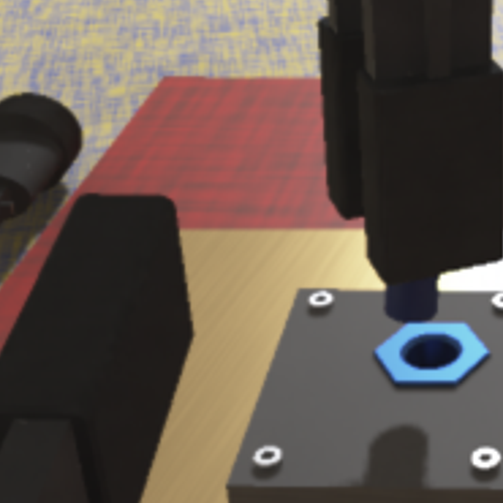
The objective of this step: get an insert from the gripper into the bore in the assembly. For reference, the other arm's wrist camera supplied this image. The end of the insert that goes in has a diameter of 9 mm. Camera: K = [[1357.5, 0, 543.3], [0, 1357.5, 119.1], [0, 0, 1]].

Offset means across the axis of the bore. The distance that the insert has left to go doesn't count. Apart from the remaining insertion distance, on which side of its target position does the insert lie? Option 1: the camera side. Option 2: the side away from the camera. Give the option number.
1
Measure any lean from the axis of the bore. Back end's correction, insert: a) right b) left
b
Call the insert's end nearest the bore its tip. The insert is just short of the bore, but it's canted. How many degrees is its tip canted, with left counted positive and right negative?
+7°
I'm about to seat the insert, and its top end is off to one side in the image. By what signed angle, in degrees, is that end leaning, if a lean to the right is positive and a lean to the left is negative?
7°
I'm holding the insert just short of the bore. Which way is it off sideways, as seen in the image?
Left.
